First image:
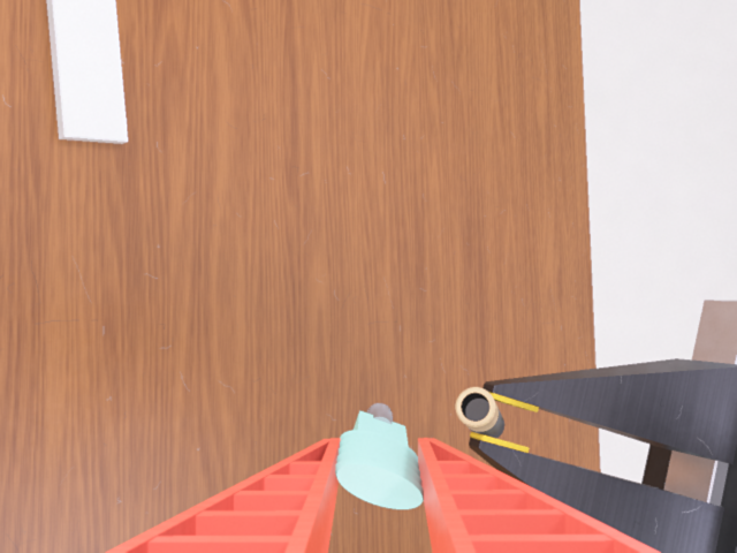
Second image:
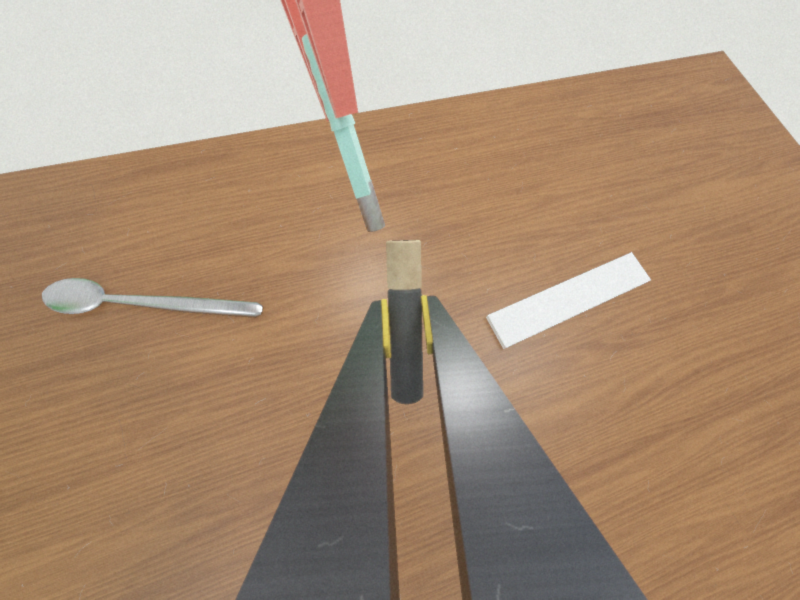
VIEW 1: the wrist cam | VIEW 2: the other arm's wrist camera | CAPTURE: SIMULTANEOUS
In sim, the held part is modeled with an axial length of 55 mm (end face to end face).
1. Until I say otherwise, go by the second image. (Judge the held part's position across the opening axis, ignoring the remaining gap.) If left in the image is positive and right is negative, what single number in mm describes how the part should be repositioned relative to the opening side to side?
-8 mm

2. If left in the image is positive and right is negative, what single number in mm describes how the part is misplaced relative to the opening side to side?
+8 mm

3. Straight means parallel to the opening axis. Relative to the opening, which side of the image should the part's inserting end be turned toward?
Left

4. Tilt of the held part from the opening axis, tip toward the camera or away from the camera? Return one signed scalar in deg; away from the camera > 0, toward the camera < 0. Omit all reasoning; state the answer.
16

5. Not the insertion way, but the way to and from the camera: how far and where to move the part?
22 mm closer to the camera

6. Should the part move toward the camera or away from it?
toward

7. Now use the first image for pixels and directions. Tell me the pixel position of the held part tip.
(379, 415)

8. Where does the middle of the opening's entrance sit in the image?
(475, 406)

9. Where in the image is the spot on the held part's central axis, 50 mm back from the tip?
(379, 477)

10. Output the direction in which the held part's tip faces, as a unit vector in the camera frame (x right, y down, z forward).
[0.01, -0.04, 1.00]

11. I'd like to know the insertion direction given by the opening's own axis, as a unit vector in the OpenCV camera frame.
[0.22, 0.27, 0.94]

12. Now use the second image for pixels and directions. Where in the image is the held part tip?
(376, 228)

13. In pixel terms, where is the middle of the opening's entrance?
(403, 240)

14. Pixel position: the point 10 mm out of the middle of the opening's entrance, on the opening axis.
(402, 203)

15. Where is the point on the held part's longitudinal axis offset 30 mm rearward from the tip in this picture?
(346, 134)

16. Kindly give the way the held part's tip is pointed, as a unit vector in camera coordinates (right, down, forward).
[0.28, 0.86, 0.43]

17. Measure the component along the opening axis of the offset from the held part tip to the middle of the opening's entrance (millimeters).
4 mm

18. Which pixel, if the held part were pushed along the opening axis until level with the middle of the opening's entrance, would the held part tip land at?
(376, 239)

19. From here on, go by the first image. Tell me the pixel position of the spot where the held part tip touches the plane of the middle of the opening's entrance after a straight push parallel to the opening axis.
(382, 417)
